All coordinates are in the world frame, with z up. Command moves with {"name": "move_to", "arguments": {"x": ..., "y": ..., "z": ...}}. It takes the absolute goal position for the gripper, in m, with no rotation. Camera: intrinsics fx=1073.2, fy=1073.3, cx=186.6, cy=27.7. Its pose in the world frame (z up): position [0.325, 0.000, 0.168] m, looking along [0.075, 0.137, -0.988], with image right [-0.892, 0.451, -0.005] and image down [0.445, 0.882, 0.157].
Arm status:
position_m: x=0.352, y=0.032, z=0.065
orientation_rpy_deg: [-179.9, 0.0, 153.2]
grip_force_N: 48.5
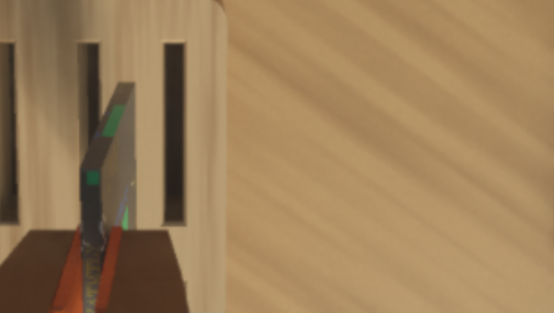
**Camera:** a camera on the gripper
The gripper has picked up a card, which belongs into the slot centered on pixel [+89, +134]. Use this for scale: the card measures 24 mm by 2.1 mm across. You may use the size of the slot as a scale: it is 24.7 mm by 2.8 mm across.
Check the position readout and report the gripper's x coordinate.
0.352 m
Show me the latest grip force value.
48.5 N
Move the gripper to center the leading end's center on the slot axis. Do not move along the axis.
{"name": "move_to", "arguments": {"x": 0.356, "y": 0.027, "z": 0.065}}
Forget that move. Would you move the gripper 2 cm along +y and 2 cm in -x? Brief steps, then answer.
Now at x=0.352, y=0.032, z=0.065
Move by x=-0.020, y=0.020, z=0.000
x: 0.352 - 0.020 = 0.332
y: 0.032 + 0.020 = 0.052
z: 0.065 + 0.000 = 0.065
=> {"name": "move_to", "arguments": {"x": 0.332, "y": 0.052, "z": 0.065}}
